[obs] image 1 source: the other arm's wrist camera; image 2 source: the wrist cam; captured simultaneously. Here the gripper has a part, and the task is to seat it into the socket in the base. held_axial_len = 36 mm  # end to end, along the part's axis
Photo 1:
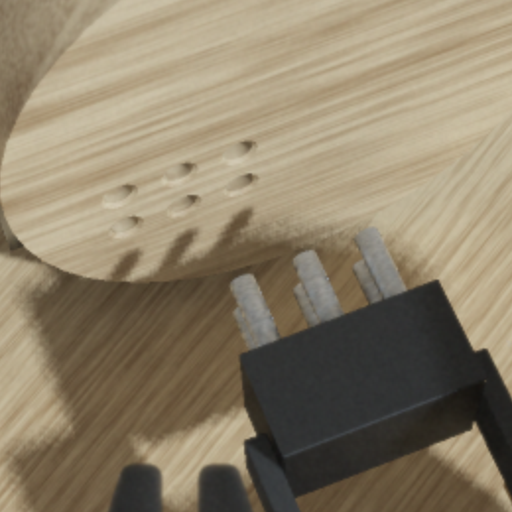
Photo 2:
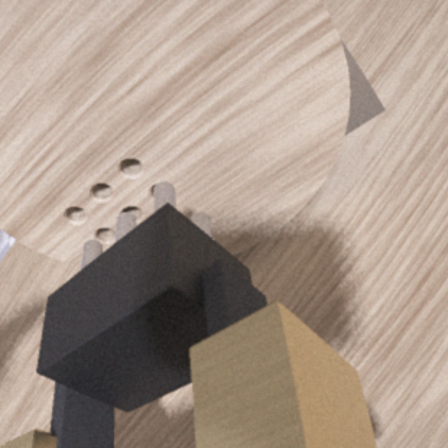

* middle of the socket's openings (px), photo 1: (181, 190)
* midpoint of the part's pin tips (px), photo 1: (304, 272)
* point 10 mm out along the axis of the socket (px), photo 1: (200, 233)
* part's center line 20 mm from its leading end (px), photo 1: (346, 365)
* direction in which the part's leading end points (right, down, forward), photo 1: [-0.35, -0.86, 0.36]
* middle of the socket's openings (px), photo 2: (117, 204)
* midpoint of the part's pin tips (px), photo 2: (145, 233)
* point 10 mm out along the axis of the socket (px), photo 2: (115, 226)
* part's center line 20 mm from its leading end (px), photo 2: (145, 297)
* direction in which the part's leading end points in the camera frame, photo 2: [-0.01, -0.79, 0.61]
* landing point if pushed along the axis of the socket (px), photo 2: (145, 170)
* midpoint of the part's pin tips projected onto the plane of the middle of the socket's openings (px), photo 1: (251, 157)
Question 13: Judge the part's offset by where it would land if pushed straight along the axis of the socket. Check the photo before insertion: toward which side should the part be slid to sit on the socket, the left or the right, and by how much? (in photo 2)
The left, 8 mm
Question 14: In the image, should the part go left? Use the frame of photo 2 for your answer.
Yes
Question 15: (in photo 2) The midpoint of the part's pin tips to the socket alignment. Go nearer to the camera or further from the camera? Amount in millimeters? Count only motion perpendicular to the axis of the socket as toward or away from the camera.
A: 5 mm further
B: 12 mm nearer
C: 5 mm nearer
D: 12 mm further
D
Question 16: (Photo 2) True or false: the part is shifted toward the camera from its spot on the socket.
True
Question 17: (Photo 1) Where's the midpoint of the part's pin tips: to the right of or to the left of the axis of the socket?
right
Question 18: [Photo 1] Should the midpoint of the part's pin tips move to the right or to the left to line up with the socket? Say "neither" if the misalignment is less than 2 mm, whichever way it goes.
left
